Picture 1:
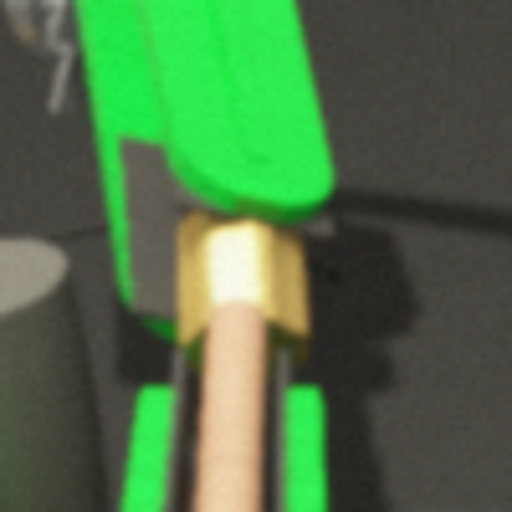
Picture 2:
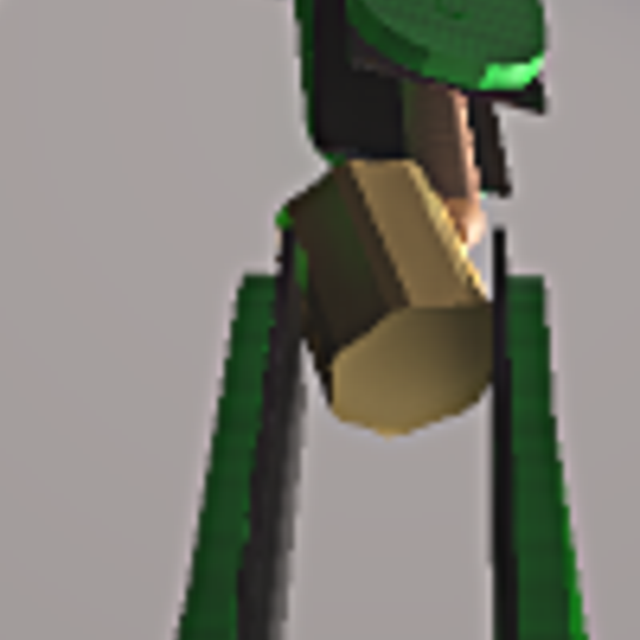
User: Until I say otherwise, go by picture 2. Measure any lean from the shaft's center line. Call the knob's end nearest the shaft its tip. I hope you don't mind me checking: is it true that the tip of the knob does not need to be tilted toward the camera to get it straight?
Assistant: Yes
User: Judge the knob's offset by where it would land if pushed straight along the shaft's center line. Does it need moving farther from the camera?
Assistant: Yes.
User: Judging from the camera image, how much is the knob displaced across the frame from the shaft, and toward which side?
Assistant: 8.0 mm toward the left
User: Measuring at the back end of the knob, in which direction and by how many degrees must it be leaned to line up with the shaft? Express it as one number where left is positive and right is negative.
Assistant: +14°
